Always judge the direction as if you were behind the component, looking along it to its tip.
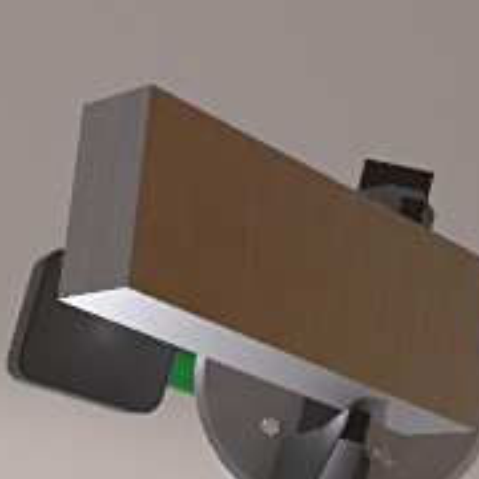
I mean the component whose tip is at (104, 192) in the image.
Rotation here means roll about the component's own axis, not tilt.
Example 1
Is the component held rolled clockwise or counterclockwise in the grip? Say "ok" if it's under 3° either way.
Clockwise
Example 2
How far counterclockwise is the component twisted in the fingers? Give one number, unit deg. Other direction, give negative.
-11
